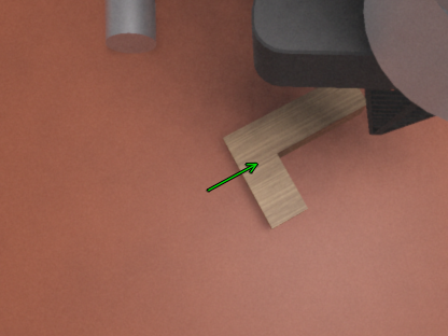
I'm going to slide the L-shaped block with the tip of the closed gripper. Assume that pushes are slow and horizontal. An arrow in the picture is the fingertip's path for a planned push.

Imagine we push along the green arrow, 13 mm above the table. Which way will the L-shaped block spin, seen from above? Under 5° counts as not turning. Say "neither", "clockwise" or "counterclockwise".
neither
